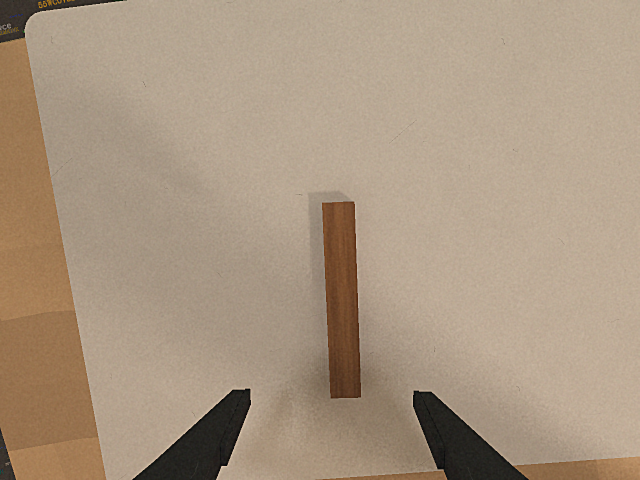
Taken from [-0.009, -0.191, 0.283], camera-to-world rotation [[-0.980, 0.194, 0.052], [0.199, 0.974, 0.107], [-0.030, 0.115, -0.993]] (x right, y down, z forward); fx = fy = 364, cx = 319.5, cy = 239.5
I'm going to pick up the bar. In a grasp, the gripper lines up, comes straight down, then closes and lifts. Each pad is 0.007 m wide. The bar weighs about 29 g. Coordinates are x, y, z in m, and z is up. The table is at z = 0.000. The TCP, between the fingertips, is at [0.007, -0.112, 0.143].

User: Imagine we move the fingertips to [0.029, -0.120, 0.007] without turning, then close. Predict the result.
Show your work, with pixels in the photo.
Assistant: Open fingertips: [259, 297] and [343, 297]
Their height above the table: 0.007 m
Way in: a finger hits the bar at [346, 295].
Answer: A finger hits the bar on the way in.

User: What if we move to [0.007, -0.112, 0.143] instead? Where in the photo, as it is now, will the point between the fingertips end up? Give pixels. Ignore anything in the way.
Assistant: [329, 397]

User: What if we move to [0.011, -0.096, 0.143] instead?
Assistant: [328, 435]
